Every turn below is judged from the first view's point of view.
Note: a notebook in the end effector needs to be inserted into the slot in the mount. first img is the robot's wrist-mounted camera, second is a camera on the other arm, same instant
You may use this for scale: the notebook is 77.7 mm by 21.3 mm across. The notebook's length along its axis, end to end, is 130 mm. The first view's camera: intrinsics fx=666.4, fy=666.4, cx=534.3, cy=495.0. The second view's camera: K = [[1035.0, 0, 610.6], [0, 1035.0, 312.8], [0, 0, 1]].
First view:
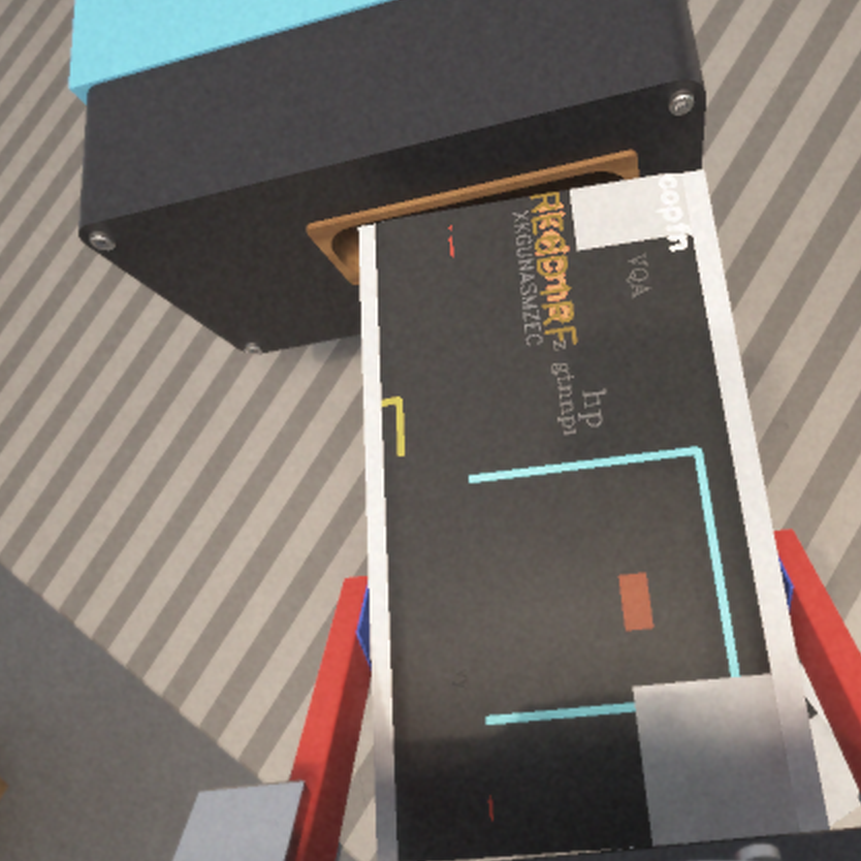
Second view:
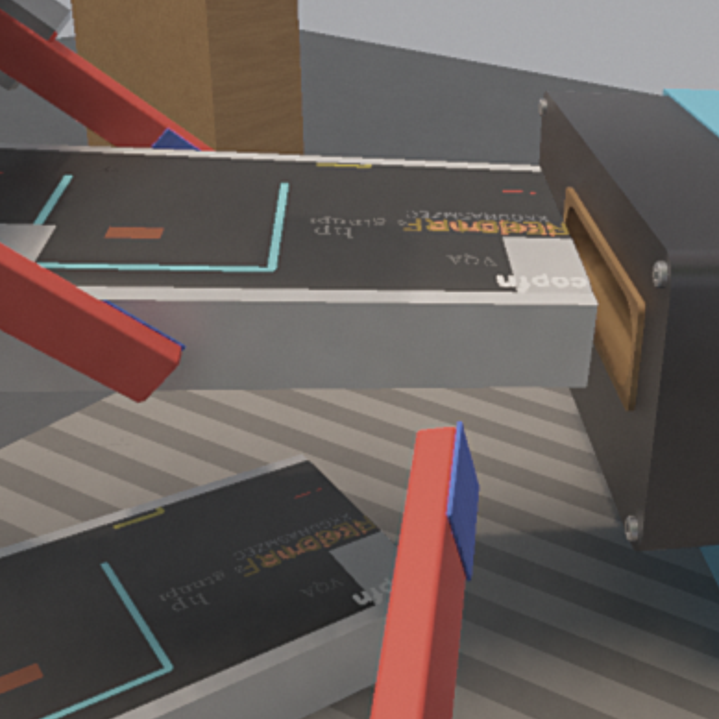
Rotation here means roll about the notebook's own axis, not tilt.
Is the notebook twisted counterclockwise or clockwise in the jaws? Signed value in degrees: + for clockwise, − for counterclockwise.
-3
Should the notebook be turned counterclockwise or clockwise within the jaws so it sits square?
clockwise
